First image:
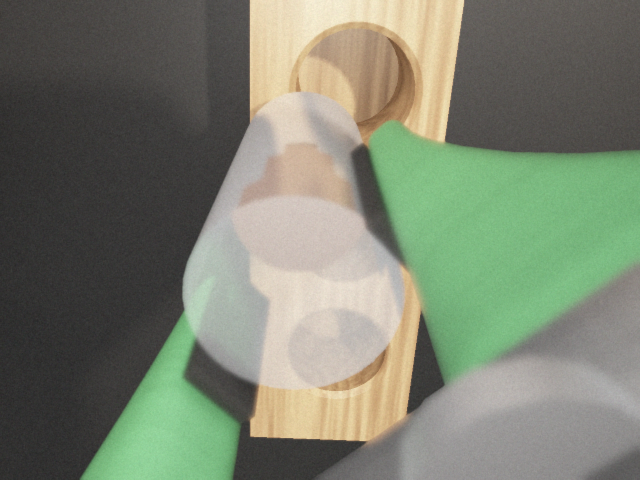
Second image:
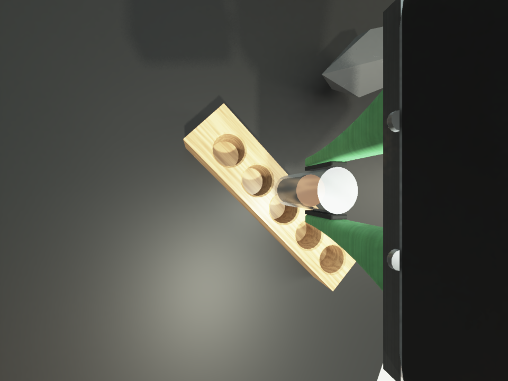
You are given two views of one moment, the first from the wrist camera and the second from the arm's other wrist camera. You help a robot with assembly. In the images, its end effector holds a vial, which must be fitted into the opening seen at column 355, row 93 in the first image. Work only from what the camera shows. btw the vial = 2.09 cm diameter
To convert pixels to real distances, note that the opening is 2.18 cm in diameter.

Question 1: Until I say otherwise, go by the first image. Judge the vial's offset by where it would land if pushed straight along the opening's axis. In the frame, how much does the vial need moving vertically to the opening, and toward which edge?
8.9 mm, toward the top edge

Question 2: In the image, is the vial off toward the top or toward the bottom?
Bottom

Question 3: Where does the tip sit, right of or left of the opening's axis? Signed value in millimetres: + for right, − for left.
-9.4

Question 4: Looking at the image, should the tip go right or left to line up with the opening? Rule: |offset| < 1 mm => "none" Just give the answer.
right

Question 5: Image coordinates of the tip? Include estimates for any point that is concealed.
(303, 150)

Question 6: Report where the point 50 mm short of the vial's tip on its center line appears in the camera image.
(294, 285)

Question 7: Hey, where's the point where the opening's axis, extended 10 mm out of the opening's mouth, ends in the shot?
(359, 103)

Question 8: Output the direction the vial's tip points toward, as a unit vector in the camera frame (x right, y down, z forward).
[0.01, -0.41, 0.91]

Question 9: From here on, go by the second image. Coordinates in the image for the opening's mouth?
(284, 208)

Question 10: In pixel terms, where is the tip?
(288, 190)

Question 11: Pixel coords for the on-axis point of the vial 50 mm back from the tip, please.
(334, 190)

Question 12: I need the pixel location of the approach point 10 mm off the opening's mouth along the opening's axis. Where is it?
(290, 209)

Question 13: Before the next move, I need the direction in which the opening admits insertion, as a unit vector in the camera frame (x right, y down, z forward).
[-0.26, 0.00, 0.97]

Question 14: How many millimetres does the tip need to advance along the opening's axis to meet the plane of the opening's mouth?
6.3 mm

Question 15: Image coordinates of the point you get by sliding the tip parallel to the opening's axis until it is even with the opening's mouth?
(284, 190)

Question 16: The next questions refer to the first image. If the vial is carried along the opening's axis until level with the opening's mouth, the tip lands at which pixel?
(303, 141)
